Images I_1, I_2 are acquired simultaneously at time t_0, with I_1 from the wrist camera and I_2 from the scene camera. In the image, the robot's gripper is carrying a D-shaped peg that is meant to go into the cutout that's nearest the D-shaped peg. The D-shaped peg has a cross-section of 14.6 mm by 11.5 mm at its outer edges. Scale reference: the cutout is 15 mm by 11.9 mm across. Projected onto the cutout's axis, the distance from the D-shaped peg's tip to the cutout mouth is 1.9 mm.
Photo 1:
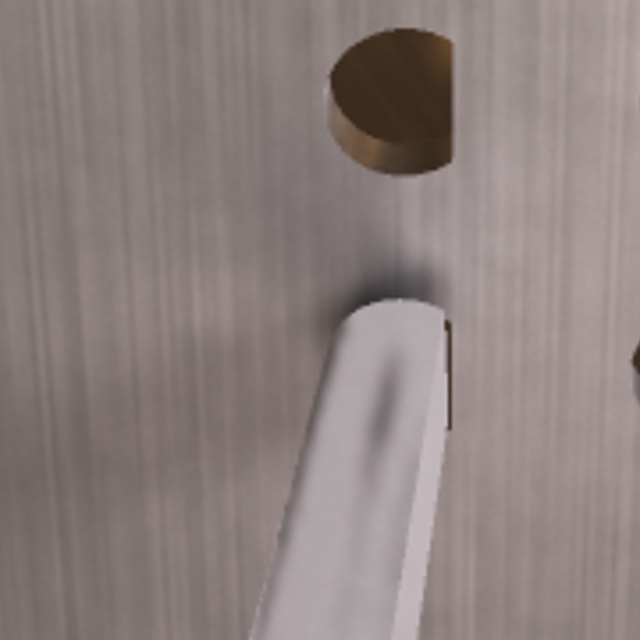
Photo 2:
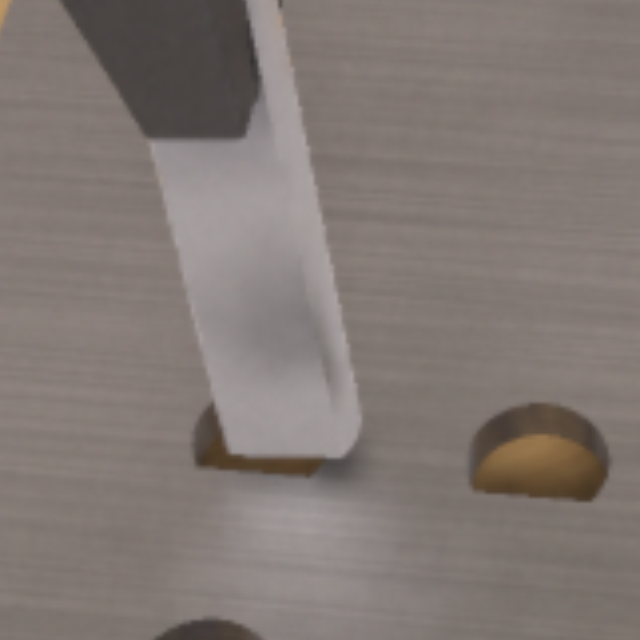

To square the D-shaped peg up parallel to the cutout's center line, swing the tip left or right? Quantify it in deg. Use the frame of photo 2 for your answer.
1 degree left
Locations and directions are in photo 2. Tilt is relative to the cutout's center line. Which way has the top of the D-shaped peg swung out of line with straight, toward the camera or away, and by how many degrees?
Away from the camera, 6°
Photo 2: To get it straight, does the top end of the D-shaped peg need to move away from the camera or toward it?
Toward
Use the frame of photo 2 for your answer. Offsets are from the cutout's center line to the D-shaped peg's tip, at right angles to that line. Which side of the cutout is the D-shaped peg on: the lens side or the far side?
the lens side
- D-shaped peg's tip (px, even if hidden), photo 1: [404, 358]
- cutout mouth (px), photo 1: [406, 378]
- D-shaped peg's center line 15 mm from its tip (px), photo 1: [380, 479]
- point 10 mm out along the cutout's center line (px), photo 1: [401, 450]
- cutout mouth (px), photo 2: [261, 438]
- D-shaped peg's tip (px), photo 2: [293, 429]
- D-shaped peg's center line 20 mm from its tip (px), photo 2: [264, 300]
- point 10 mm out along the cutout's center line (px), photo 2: [250, 382]
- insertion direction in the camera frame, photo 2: [0.07, 0.71, 0.70]
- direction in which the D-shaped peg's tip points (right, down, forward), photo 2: [0.12, 0.77, 0.63]
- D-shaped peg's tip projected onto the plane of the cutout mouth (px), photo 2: [295, 440]
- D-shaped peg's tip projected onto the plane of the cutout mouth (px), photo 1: [404, 346]
